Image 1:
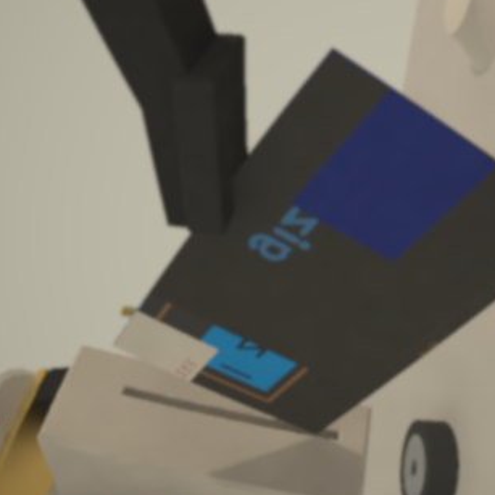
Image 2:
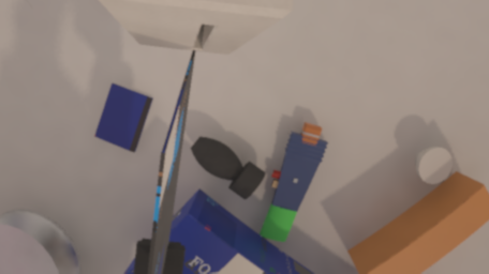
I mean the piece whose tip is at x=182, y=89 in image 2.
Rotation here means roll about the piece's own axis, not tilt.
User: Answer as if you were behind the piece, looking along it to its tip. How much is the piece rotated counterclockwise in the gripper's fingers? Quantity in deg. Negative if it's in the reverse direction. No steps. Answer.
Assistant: 5
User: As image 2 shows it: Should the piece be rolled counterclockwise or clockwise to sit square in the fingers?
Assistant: counterclockwise
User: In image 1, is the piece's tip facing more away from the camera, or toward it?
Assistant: away
